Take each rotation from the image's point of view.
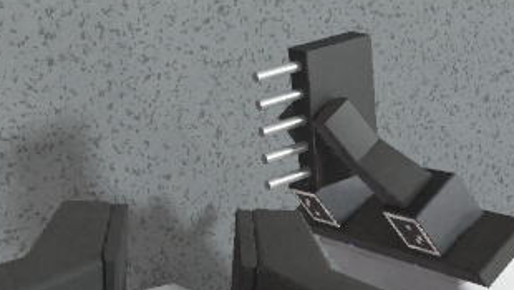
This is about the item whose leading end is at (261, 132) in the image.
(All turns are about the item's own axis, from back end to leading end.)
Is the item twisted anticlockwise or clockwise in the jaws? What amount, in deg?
7° clockwise
